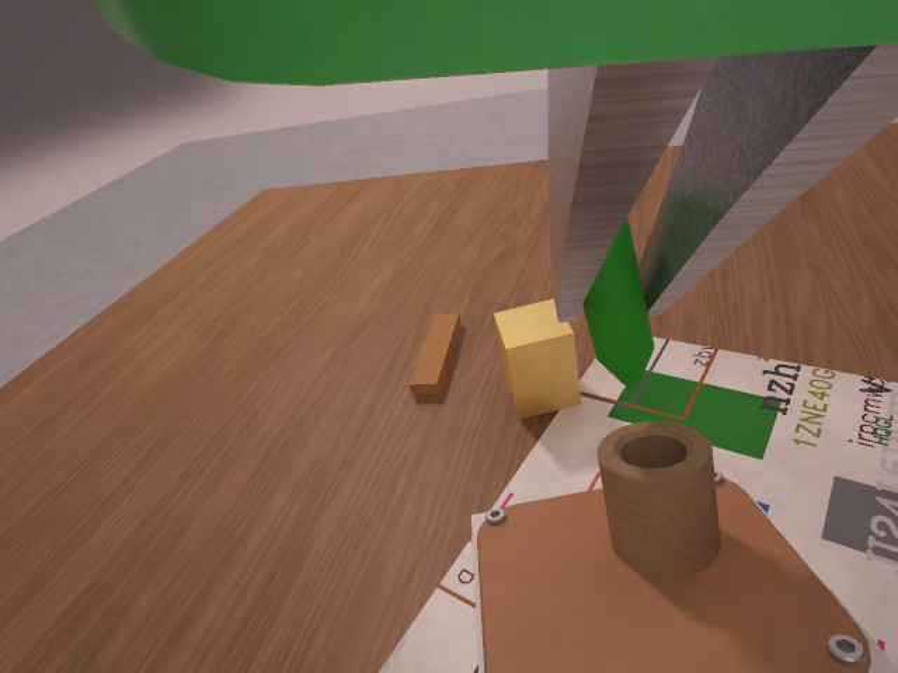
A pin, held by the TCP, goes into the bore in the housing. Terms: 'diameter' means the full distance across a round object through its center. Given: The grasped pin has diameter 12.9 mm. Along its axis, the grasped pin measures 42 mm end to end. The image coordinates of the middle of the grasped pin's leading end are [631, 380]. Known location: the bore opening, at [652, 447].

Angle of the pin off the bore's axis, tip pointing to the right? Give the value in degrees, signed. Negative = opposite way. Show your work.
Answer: Tip at [631, 380]
20 mm back along its center line: [613, 301]
If it were straight, that would be at [620, 298]
The difference has a component of 7.7 px to the left
At about 4.8 px/mm, that's 7.7 / 4.8 = 1.6 mm
Its tail end leans asin(1.6 / 20) = 5° that way, so its tip points to the right
Answer: +5
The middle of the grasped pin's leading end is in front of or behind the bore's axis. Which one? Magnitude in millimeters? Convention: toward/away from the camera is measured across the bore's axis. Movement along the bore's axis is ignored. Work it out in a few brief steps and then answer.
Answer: Tip at [631, 380], bore at [652, 447]
Gap along the axis ≈ 9.2 mm
Pushed straight in, it lands at [636, 416]
Its miss has a component of 31.8 px away from the viewer
Scale that way ≈ 2.3 px/mm
Offset = 31.8 / 2.3 = 13.8 mm
Answer: behind, 13.8 mm
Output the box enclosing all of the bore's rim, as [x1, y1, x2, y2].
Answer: [620, 430, 686, 464]
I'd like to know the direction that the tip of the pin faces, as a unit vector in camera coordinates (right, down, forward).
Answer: [0.30, 0.89, 0.33]
